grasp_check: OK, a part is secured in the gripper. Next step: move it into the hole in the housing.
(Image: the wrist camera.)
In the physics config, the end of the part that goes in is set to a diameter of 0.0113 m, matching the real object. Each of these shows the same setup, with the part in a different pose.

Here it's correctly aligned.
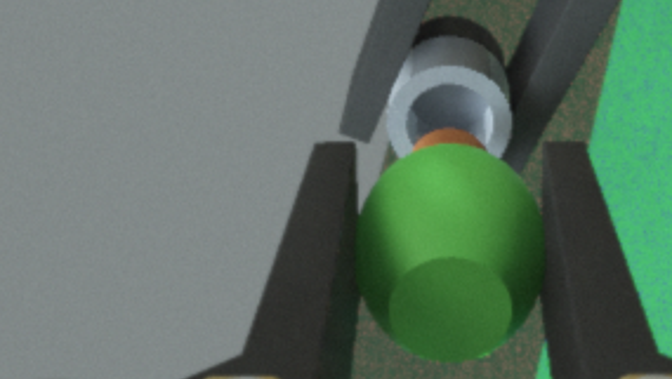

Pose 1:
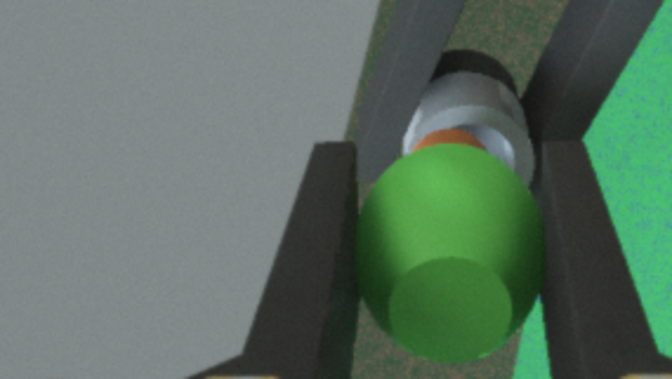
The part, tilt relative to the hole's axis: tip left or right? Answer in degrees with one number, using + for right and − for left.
+2
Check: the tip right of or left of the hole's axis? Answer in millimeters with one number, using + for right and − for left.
-2.6
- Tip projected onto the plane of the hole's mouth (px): (448, 148)
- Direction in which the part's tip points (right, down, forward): [0.00, -0.38, 0.93]

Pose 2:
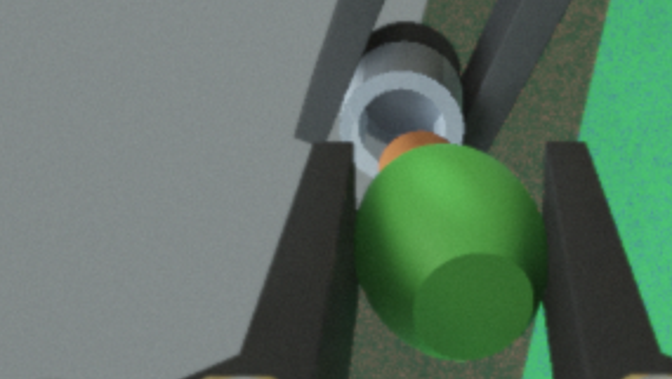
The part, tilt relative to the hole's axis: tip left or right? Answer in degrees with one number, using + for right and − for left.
-10
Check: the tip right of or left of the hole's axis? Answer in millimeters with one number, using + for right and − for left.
+2.3
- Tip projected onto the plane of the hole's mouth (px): (417, 122)
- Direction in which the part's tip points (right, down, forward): [-0.18, -0.36, 0.92]

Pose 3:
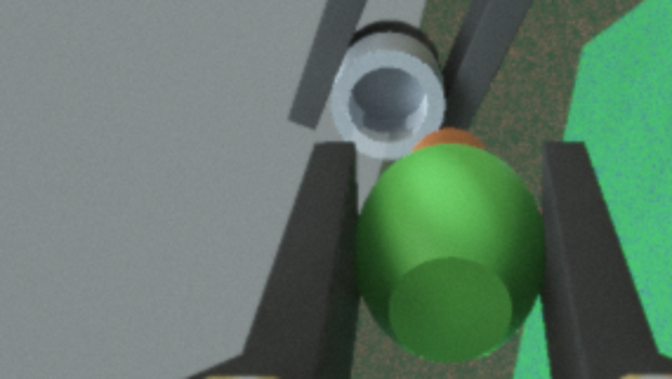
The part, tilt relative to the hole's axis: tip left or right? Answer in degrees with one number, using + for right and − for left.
+2
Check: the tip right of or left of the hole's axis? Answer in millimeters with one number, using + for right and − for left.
+9.0
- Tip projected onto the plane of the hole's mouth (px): (443, 96)
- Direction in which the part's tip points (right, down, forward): [0.00, -0.38, 0.93]

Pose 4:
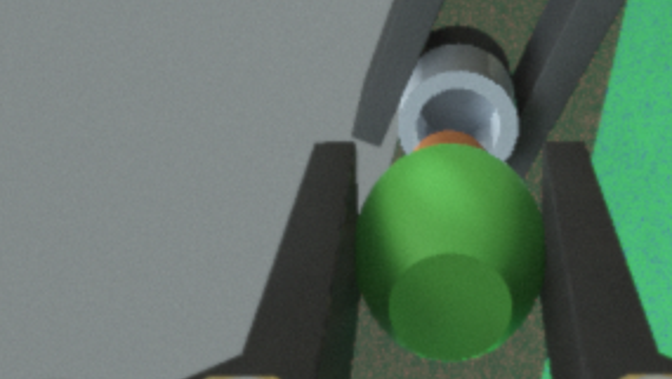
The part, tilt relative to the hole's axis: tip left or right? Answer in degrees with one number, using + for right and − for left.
0
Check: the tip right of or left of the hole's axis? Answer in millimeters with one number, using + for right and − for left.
-1.3
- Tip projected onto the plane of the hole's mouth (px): (449, 110)
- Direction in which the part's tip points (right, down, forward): [0.00, -0.36, 0.93]
